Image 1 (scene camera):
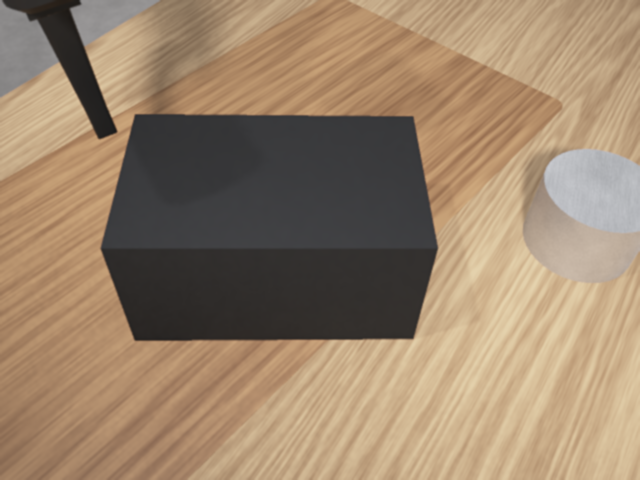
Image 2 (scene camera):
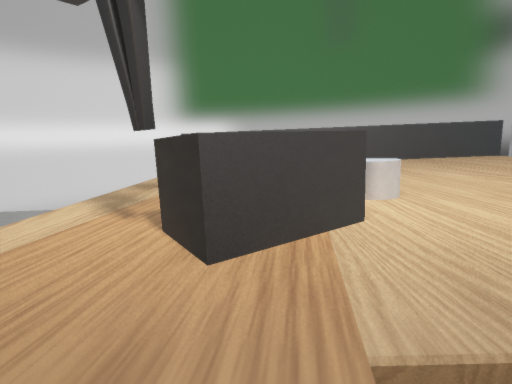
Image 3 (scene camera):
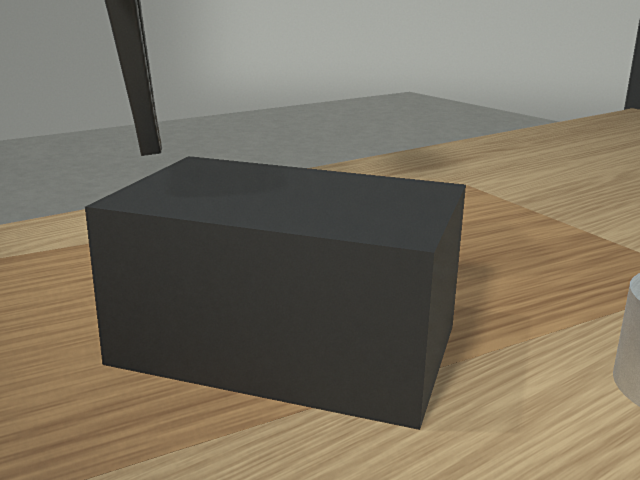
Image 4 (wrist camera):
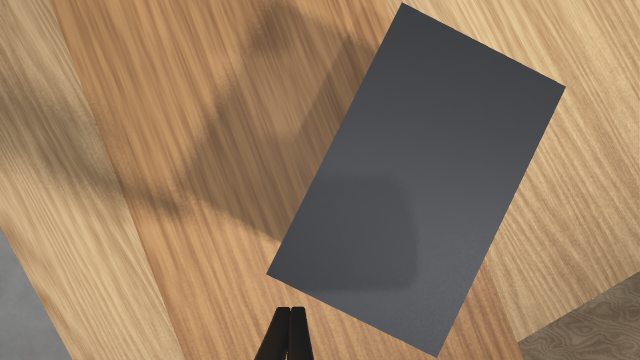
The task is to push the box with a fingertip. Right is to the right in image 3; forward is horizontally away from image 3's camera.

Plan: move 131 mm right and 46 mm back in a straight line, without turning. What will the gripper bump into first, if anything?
Nothing
